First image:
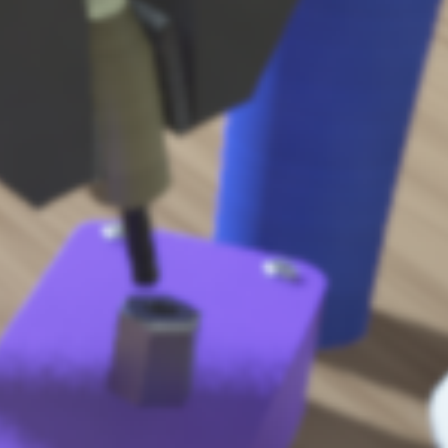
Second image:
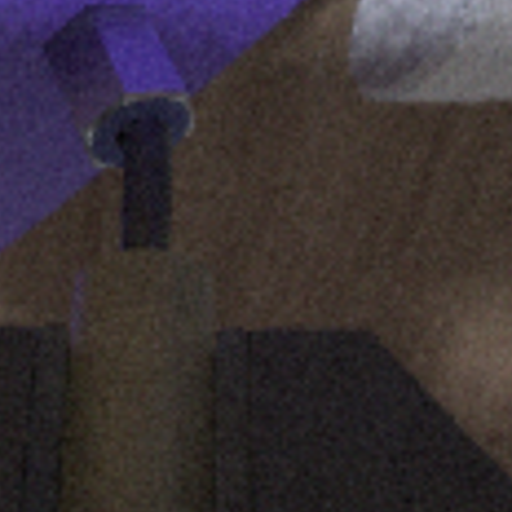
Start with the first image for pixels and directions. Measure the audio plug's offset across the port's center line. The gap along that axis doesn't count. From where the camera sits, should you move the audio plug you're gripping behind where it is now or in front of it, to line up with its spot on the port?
In front
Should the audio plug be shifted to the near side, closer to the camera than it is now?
Yes
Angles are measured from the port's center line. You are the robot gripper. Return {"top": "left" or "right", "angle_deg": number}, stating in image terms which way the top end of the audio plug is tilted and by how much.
{"top": "left", "angle_deg": 14}
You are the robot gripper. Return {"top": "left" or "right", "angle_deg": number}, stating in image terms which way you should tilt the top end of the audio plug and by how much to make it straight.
{"top": "right", "angle_deg": 14}
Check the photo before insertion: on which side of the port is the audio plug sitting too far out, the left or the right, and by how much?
The left, 2 mm
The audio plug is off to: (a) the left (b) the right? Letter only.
a
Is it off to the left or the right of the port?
left
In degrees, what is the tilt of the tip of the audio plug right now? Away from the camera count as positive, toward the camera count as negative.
+15°
